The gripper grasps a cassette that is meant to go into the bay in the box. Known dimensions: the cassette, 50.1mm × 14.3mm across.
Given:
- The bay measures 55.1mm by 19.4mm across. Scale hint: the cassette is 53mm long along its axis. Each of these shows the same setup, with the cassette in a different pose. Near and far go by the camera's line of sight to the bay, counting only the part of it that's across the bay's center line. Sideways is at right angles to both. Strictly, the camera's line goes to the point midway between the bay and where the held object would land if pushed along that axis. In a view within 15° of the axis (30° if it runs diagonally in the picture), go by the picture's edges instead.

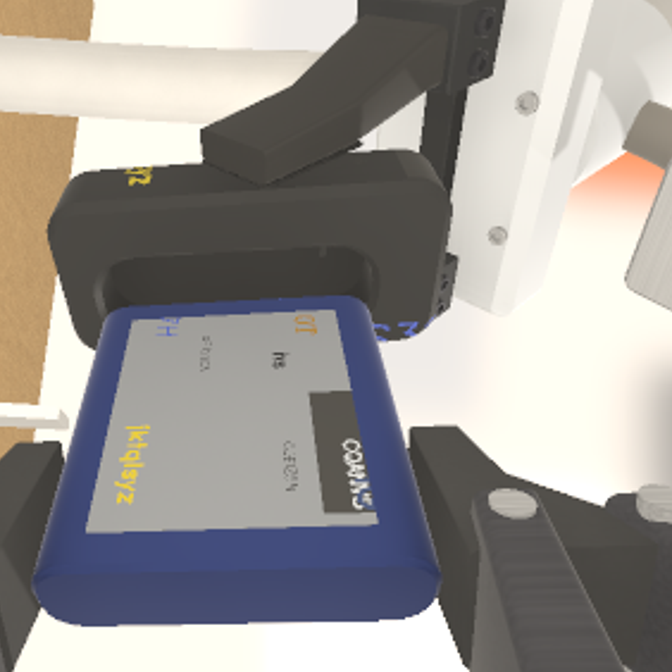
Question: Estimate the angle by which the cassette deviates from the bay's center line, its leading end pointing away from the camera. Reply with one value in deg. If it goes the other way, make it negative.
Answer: 0

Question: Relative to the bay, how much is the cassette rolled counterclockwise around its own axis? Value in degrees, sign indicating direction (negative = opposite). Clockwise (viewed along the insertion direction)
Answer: 0
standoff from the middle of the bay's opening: 10.9 mm

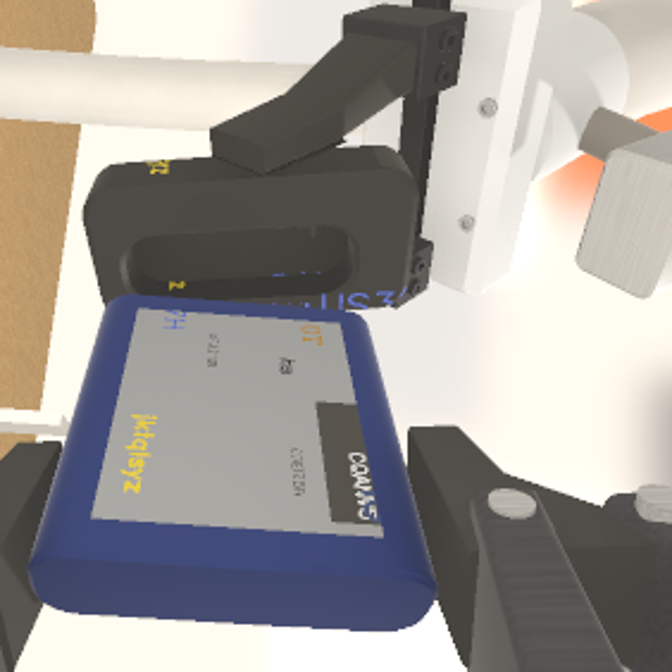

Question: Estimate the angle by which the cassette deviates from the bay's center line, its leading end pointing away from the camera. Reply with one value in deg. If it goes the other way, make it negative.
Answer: 0

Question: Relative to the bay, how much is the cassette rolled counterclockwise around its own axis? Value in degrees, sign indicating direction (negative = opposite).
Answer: -9
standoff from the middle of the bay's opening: 34.6 mm

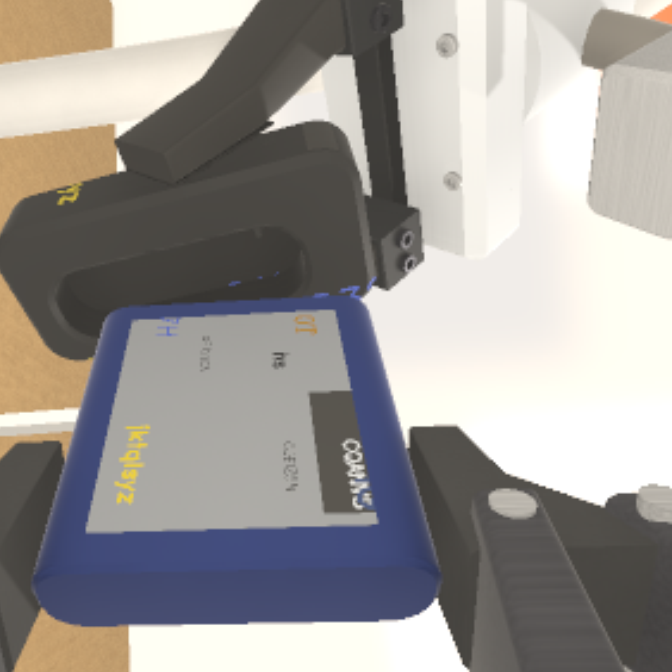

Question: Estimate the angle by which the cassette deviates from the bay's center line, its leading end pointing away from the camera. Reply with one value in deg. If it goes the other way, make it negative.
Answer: 2

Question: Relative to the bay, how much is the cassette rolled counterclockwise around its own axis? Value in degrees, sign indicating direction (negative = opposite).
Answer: -11
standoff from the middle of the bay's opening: 17.0 mm

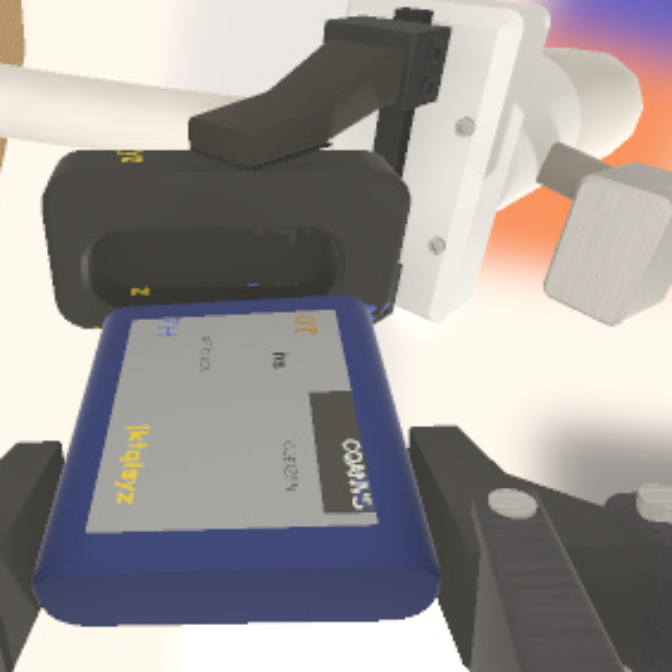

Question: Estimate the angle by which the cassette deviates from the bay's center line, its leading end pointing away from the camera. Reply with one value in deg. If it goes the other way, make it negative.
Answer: -4

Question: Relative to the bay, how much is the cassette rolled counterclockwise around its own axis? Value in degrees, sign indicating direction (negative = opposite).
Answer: 6
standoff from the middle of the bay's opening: 22.2 mm

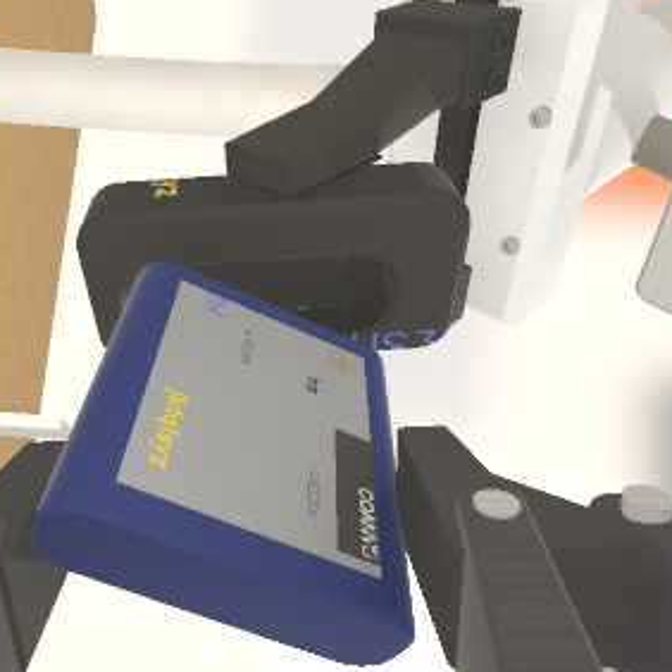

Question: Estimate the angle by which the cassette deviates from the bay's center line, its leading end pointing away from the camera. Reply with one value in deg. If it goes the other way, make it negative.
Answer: 0

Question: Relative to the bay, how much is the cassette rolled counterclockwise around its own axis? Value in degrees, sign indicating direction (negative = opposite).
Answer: -28
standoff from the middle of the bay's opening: 12.7 mm

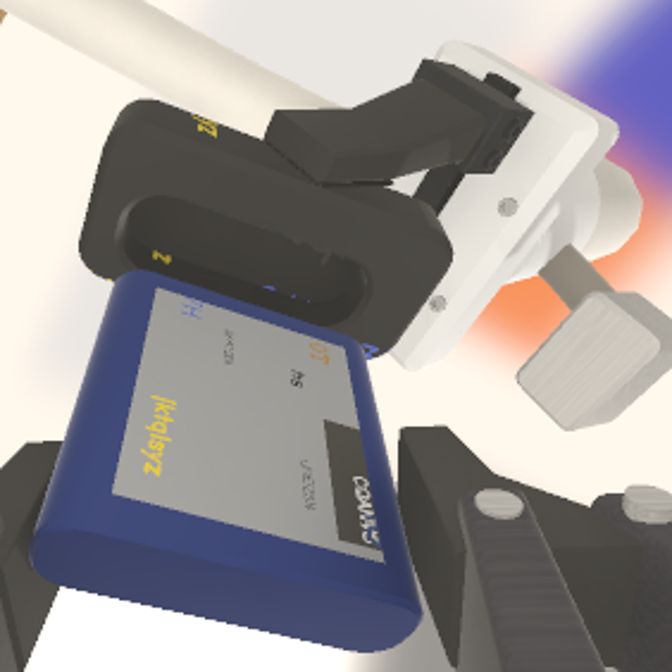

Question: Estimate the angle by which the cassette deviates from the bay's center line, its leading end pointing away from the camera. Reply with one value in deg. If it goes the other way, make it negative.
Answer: 0

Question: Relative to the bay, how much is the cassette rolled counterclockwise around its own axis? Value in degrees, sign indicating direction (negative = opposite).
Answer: 0
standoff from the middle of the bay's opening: 21.5 mm

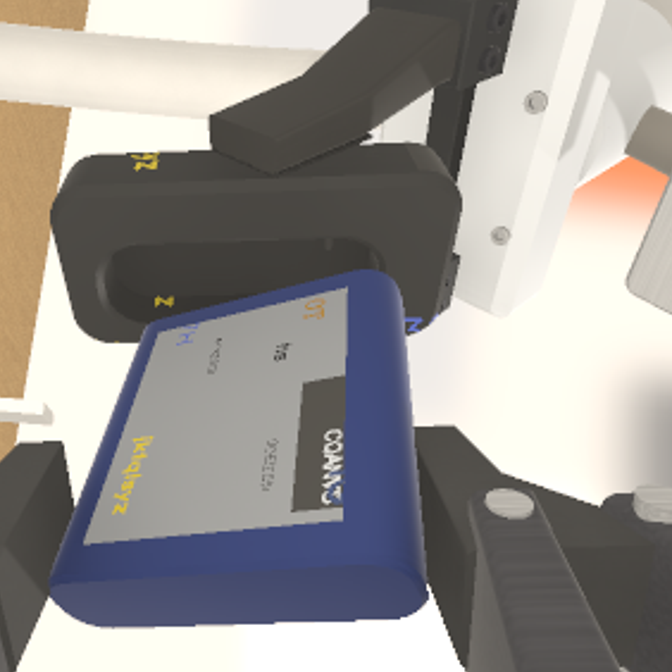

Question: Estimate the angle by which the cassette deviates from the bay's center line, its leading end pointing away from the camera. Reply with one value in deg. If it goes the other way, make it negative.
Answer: -3

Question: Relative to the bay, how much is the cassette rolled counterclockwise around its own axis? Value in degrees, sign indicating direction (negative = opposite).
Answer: 21
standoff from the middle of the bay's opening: 11.0 mm

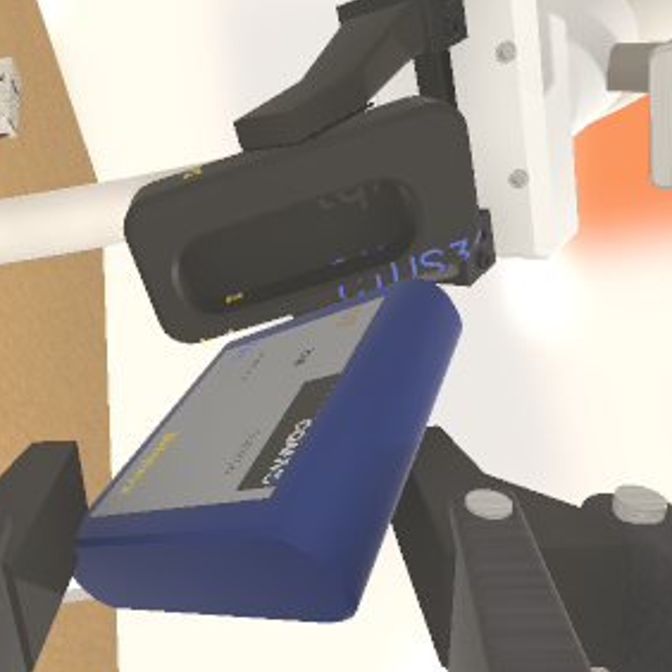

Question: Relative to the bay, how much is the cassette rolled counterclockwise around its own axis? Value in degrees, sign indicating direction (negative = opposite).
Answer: 18
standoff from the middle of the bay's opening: 31.4 mm
